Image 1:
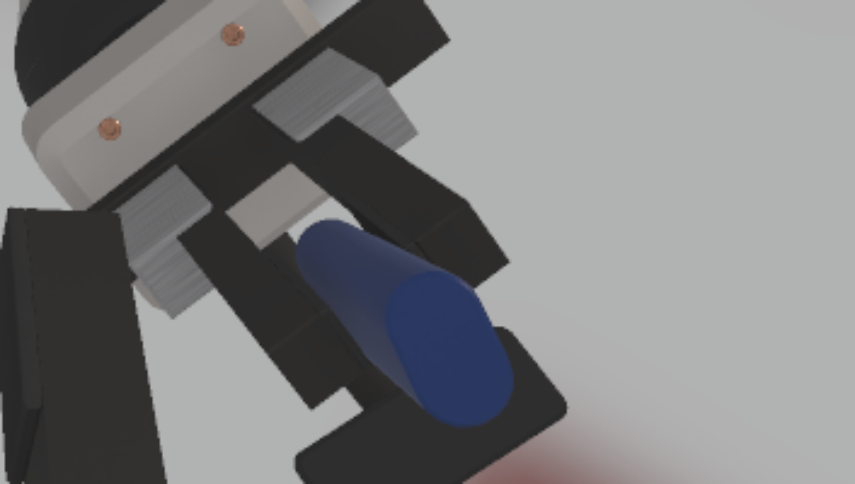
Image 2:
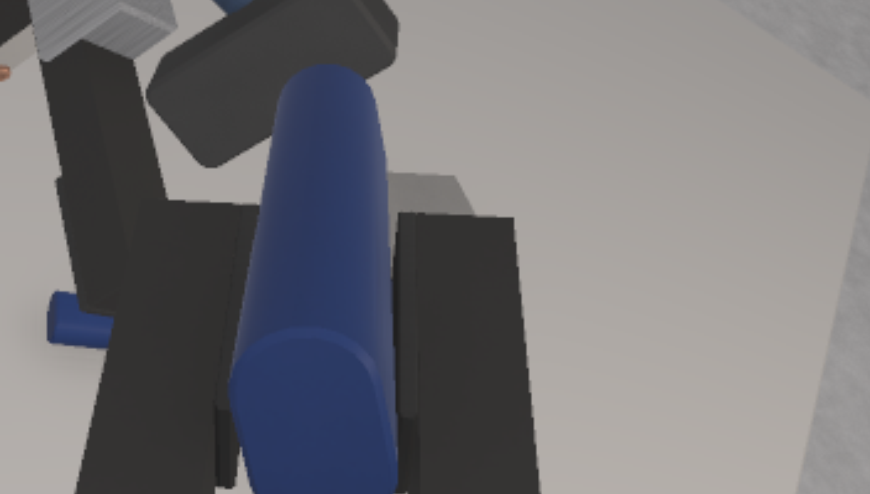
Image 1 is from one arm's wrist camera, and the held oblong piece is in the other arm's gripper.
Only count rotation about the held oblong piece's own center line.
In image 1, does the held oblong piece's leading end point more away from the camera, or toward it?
Toward
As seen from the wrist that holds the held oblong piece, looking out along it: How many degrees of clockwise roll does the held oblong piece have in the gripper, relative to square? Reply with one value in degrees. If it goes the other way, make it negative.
-13.5
